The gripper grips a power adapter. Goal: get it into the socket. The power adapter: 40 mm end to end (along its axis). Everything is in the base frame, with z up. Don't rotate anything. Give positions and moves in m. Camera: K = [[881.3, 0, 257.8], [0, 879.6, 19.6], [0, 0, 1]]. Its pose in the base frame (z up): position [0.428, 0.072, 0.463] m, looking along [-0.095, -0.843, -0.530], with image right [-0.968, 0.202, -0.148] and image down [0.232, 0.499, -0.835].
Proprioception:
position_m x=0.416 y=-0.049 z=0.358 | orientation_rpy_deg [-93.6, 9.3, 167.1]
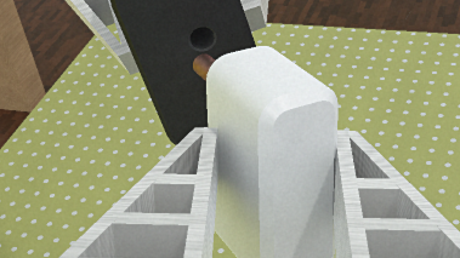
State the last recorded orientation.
[-93.6, 9.3, 167.1]

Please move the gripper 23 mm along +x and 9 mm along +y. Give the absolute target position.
x=0.439 y=-0.040 z=0.358

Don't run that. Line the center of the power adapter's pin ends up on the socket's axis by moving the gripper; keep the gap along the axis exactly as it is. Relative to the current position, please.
x=-0.004 y=0.000 z=-0.001
